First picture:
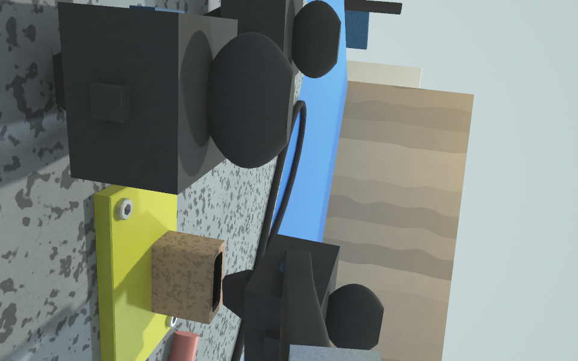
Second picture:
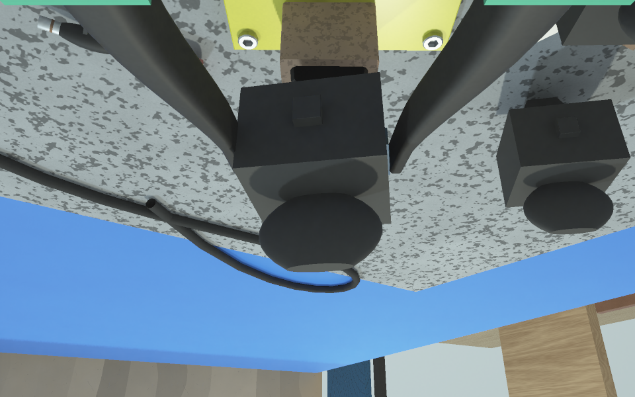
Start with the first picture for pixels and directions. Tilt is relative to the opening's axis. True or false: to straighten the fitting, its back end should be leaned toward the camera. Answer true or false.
false

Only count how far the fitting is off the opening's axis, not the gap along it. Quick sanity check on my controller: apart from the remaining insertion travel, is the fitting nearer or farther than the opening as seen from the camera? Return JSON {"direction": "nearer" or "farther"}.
{"direction": "farther"}

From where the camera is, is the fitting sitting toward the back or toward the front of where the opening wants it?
back

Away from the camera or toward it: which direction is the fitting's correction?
Toward the camera.

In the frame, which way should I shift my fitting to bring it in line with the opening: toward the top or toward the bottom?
top

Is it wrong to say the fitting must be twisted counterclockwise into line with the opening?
Yes

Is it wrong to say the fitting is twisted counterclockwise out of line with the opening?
No

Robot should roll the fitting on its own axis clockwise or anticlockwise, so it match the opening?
clockwise

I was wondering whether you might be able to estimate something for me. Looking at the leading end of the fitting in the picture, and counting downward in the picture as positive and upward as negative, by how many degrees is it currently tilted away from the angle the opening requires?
-2°

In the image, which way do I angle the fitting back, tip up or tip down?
Tip down

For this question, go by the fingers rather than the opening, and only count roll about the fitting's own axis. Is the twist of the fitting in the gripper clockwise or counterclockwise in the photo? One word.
counterclockwise

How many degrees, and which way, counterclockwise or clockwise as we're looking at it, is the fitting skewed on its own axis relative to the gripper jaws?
9 degrees counterclockwise
